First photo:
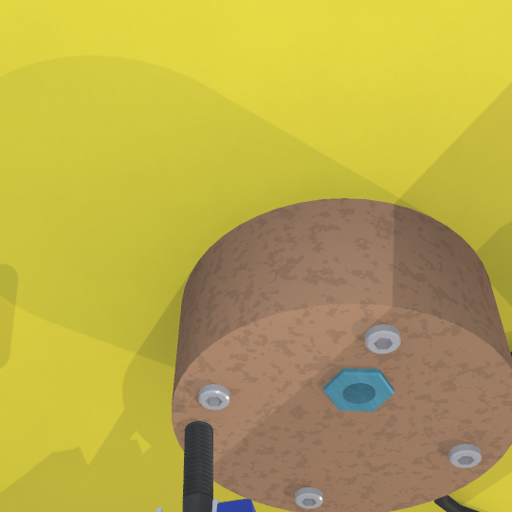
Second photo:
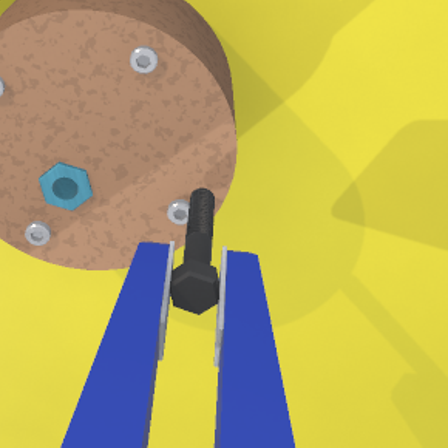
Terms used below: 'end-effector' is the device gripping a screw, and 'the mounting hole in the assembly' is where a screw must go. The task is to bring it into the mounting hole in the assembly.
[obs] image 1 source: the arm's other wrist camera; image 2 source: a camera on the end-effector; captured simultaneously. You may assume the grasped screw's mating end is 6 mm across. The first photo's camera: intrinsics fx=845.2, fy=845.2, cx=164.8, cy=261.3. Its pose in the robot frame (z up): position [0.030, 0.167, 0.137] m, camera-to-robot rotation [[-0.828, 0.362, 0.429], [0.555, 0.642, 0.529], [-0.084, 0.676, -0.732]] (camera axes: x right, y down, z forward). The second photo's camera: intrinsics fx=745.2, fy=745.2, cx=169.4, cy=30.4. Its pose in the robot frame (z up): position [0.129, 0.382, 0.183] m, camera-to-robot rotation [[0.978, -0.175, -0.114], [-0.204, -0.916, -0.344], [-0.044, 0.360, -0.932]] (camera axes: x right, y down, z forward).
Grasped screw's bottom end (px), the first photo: (199, 429)
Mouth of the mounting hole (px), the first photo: (359, 393)
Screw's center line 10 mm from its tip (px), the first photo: (198, 471)
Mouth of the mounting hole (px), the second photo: (65, 188)
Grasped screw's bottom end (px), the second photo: (202, 197)
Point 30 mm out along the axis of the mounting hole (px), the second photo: (39, 271)
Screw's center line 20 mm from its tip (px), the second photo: (197, 252)
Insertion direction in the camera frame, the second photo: [0.04, -0.36, 0.93]
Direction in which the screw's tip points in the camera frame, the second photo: [0.09, -0.36, 0.93]
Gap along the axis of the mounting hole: 2 mm
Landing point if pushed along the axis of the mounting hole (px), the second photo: (202, 192)
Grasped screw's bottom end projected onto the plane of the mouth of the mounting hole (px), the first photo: (199, 420)
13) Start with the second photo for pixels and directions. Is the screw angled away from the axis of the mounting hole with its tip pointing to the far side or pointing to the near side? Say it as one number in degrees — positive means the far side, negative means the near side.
-1
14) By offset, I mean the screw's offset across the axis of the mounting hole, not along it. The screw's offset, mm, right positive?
33 mm
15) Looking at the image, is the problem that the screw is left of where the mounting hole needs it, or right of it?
It's right of it.
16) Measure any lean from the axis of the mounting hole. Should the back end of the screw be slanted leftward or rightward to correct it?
It should be slanted rightward.
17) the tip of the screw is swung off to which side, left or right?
right
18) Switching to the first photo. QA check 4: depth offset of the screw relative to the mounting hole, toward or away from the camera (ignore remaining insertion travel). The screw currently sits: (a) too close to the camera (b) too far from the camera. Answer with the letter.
b
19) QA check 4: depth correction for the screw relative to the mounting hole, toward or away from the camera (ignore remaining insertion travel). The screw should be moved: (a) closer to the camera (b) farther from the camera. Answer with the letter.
a
